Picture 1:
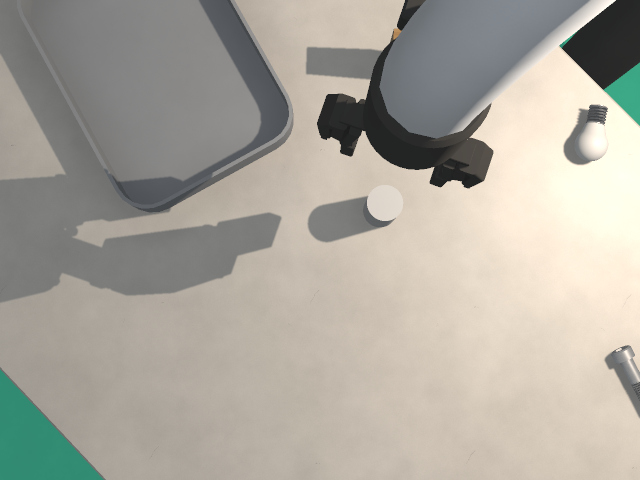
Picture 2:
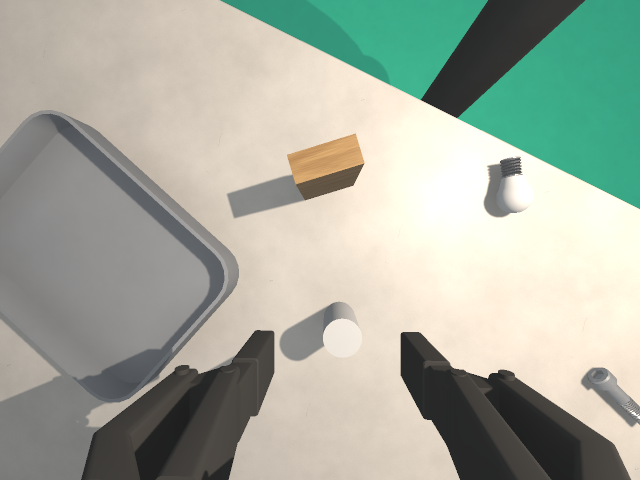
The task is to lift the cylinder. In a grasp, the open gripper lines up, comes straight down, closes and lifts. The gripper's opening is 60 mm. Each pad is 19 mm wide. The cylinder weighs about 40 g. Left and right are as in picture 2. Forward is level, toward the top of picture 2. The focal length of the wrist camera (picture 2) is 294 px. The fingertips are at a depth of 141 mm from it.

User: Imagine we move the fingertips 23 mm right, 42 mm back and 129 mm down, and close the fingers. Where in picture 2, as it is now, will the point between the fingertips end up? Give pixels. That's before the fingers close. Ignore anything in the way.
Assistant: (356, 343)

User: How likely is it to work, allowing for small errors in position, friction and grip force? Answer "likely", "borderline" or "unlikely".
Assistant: unlikely

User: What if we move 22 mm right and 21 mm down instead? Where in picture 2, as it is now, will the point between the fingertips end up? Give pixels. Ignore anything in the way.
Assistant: (375, 338)

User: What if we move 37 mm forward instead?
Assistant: (337, 276)

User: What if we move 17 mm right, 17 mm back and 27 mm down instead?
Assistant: (364, 364)

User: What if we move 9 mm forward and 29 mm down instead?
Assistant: (335, 318)
